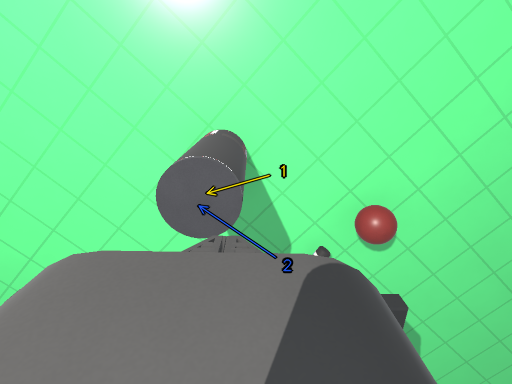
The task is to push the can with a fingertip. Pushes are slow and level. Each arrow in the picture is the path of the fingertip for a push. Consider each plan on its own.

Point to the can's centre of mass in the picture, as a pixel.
[213, 171]

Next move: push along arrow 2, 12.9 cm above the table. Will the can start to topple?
Yes.

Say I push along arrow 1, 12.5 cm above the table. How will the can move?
It starts to tip over.
